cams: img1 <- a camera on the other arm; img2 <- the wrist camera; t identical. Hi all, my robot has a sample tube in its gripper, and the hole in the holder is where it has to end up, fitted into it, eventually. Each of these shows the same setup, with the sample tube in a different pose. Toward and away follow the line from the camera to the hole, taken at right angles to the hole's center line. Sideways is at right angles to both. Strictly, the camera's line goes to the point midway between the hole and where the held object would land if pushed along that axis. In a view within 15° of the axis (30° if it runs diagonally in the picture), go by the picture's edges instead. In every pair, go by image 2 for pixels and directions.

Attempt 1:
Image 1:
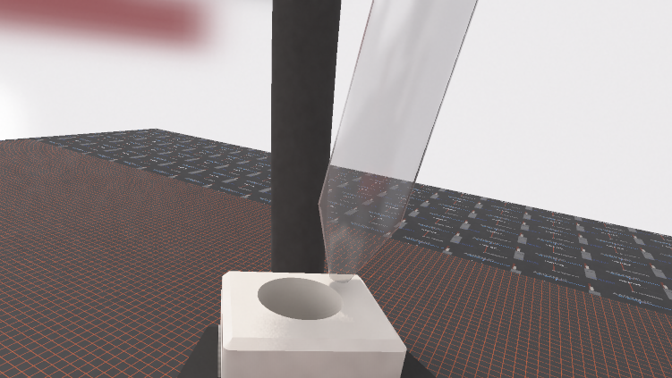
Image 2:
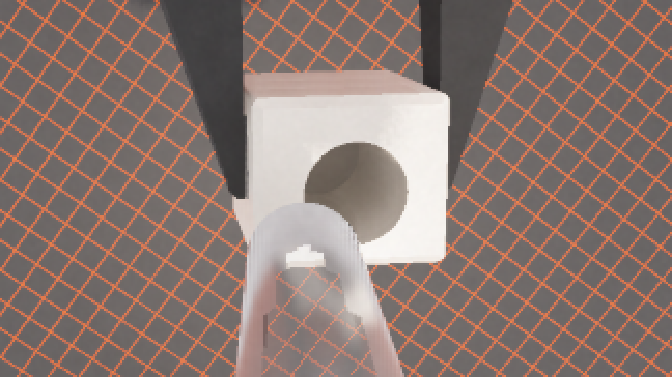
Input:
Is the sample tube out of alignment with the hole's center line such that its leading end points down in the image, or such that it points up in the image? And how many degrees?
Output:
down, 1 deg

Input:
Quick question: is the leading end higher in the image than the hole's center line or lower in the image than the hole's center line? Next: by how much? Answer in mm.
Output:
lower, 8.8 mm

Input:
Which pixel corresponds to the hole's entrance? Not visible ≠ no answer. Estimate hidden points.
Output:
[356, 193]

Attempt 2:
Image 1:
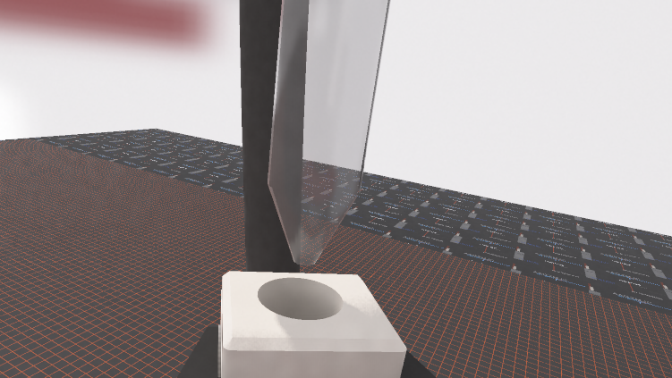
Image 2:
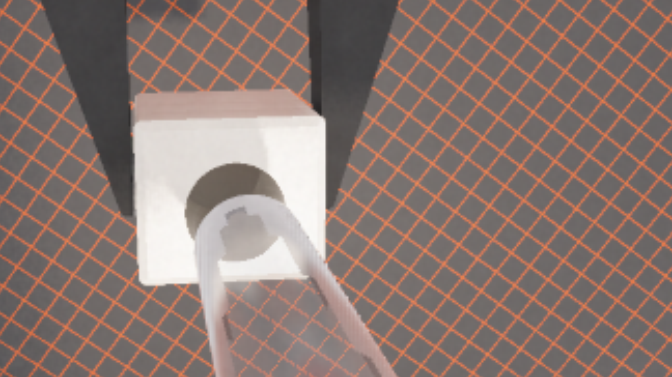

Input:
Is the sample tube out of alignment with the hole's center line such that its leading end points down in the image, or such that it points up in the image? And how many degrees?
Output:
0 deg

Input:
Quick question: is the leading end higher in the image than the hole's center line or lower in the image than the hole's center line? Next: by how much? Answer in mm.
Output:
0.0 mm

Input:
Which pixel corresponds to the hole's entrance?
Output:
[235, 212]

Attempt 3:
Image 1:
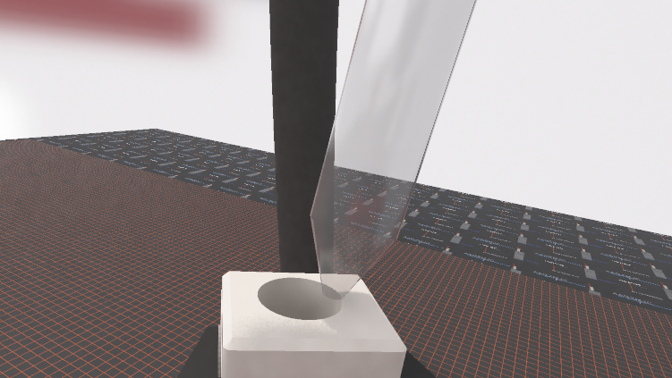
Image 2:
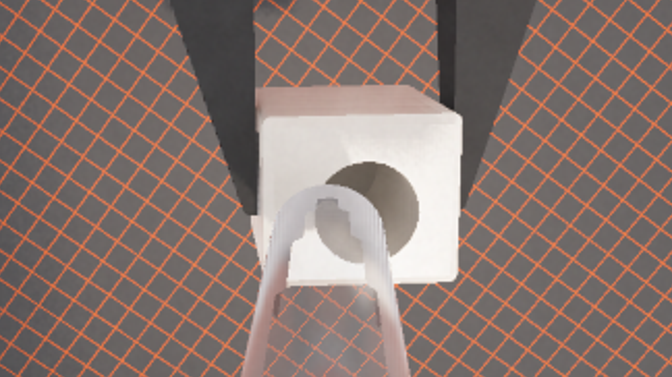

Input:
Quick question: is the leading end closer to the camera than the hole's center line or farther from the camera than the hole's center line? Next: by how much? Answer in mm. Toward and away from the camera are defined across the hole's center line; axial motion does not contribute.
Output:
closer, 5.5 mm

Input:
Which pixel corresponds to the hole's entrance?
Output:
[366, 213]

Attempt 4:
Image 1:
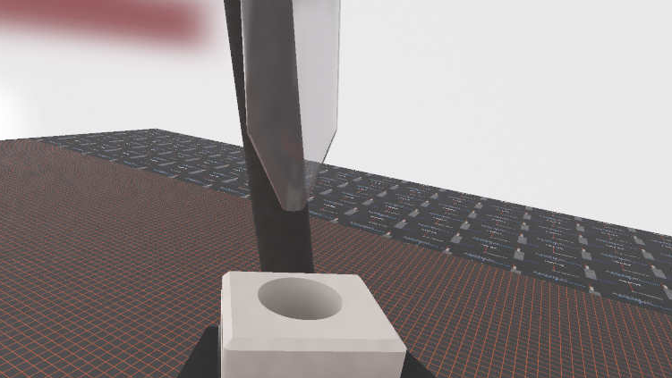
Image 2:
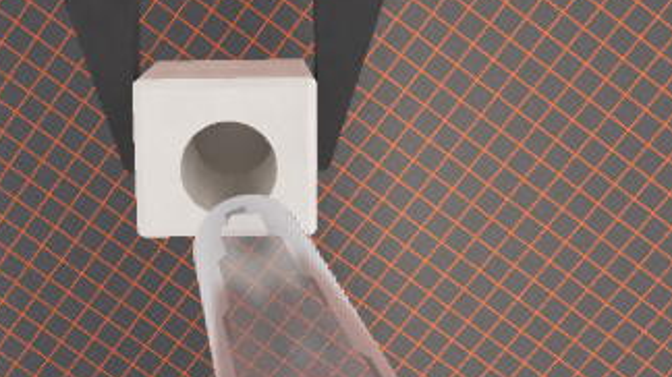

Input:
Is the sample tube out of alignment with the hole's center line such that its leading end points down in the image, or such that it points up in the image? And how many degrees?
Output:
0 deg

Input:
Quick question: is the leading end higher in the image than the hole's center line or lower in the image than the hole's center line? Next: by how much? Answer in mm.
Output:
lower, 8.4 mm

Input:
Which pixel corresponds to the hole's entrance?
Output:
[228, 169]
